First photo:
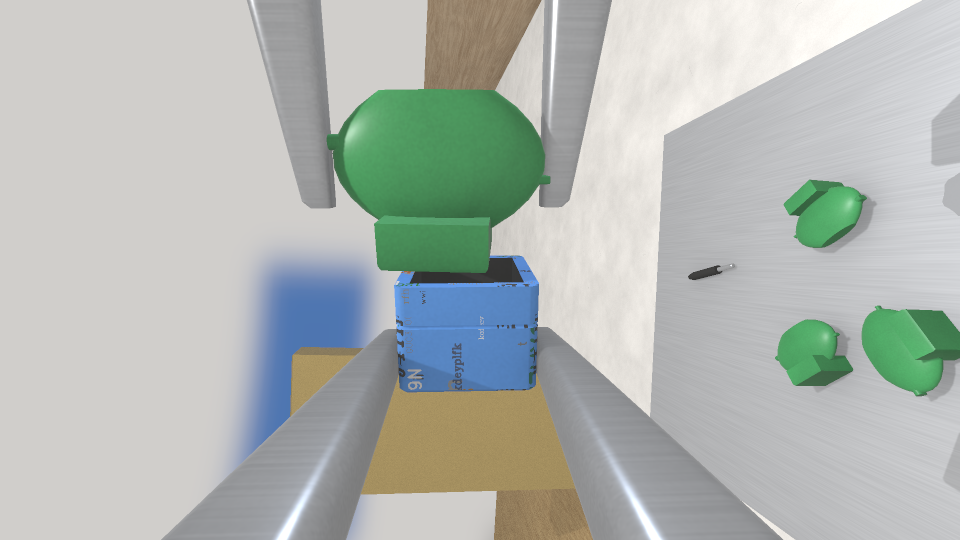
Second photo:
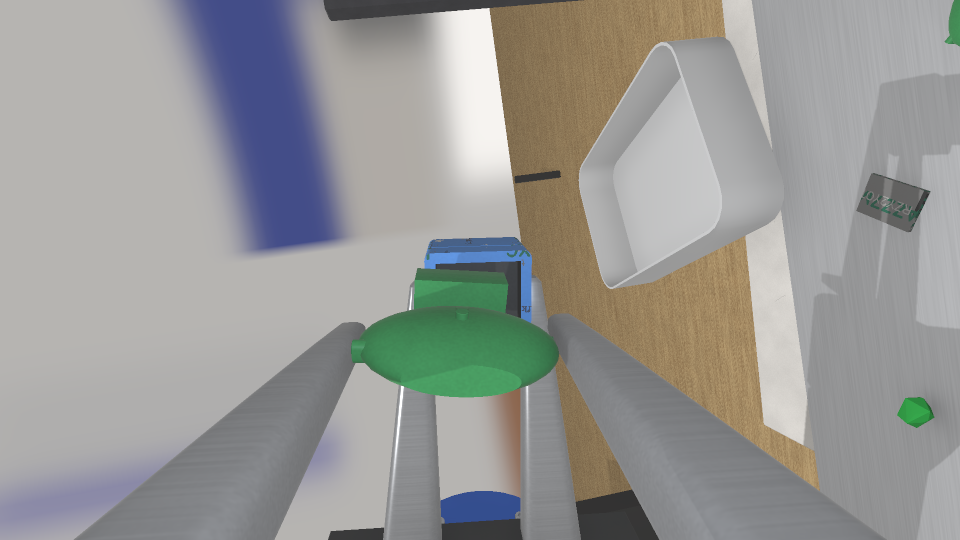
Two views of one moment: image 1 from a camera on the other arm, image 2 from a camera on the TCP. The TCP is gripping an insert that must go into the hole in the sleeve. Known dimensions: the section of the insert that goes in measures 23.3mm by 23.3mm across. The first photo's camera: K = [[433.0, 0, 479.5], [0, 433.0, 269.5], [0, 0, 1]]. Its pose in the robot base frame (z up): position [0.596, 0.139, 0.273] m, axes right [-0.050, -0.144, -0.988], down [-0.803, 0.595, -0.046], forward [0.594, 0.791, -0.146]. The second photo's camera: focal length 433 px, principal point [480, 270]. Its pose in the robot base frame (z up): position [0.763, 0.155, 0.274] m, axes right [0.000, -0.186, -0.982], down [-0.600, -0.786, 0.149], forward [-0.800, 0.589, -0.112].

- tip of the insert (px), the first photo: [440, 256]
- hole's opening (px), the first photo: [466, 269]
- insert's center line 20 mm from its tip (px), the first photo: [438, 169]
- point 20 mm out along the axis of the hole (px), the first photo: [465, 183]
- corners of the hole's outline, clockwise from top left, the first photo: [420, 258], [512, 257], [524, 282], [409, 283]
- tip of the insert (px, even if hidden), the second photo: [458, 308]
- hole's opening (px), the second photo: [479, 303]
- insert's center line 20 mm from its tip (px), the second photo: [459, 342]
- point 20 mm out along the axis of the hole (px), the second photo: [484, 329]
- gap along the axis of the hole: 3.2 mm
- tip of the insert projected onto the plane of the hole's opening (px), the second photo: [458, 304]
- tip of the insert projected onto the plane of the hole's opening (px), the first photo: [441, 269]
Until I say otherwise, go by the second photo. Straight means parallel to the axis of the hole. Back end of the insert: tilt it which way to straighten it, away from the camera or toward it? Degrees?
Toward the camera, 5°
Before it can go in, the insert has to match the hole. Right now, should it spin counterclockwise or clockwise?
counterclockwise
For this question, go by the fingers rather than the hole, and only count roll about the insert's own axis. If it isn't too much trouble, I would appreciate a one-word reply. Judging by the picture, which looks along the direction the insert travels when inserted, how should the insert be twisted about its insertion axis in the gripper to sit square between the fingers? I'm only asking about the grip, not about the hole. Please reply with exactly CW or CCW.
CCW
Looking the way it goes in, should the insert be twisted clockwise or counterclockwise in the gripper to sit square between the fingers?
It should be twisted counterclockwise in the gripper.
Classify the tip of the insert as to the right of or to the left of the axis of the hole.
left
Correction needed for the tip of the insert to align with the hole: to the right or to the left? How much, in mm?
right, 6.1 mm
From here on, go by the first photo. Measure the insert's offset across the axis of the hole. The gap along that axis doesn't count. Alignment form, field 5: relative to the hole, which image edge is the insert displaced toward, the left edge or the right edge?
Left edge
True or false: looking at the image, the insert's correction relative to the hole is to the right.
True
